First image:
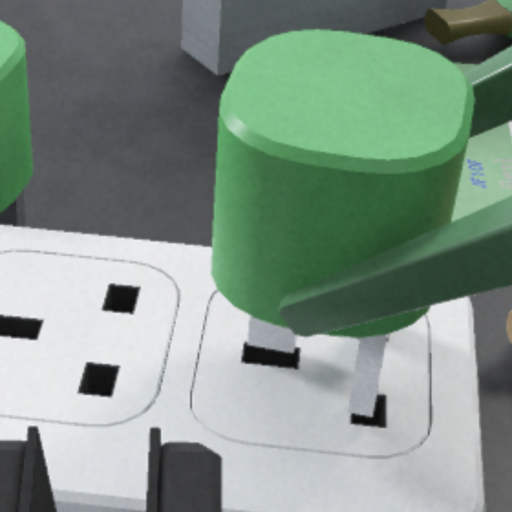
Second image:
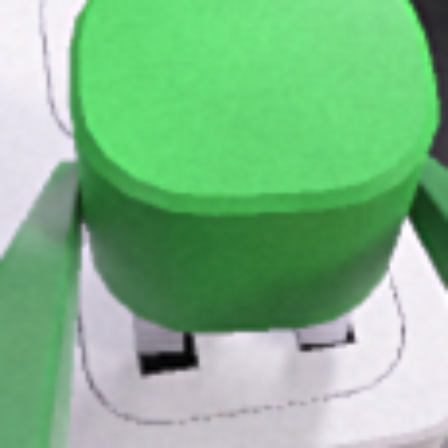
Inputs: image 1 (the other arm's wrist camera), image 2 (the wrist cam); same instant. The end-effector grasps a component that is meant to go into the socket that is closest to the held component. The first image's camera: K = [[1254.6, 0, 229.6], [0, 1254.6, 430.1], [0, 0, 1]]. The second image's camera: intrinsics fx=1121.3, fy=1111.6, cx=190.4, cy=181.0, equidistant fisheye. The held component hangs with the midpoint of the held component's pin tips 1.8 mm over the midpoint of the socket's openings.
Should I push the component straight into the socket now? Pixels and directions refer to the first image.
Not yet. Turn the component 6° anticlockwise, as seen from its back end. Then push it straight in.
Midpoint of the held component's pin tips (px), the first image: (315, 351)
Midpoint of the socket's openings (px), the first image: (314, 359)
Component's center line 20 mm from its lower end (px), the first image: (328, 254)
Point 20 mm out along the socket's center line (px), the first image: (327, 264)
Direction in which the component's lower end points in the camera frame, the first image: [-0.05, 0.72, 0.69]
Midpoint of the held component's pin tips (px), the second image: (233, 274)
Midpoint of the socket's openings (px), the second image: (233, 281)
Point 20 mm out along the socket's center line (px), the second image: (239, 209)
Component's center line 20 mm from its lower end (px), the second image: (240, 201)
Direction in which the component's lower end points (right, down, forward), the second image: [-0.01, 0.53, 0.85]
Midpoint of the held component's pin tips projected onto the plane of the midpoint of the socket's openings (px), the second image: (233, 280)
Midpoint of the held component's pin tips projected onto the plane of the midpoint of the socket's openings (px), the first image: (314, 359)
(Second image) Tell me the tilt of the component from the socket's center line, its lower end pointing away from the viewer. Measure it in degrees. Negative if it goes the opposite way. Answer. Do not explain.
0
